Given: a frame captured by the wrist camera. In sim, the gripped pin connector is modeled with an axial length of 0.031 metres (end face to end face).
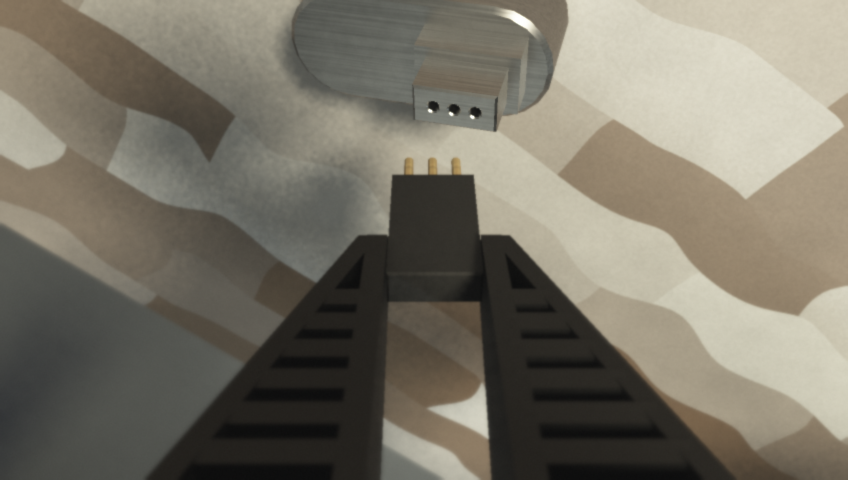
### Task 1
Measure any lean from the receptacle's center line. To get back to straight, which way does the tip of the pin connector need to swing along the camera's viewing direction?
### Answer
Toward the camera
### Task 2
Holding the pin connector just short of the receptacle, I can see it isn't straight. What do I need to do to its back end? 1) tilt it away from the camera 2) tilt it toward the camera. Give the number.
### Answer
1
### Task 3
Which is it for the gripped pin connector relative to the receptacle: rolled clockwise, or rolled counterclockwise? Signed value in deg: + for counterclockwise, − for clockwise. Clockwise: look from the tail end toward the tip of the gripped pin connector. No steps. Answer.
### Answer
0
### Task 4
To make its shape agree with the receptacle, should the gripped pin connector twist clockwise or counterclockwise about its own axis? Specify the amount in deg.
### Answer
0°
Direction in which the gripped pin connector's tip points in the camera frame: [0.00, -0.57, 0.82]
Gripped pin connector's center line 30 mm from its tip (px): (434, 283)
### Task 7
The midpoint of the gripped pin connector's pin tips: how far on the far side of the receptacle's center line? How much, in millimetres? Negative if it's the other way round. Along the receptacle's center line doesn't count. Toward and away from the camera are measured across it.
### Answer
-0.4
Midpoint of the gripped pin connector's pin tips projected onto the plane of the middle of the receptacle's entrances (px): (454, 108)
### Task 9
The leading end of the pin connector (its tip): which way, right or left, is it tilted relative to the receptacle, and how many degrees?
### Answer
Left, 11°
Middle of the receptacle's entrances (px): (454, 109)
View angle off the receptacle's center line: 38°
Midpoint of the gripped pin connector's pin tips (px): (432, 161)
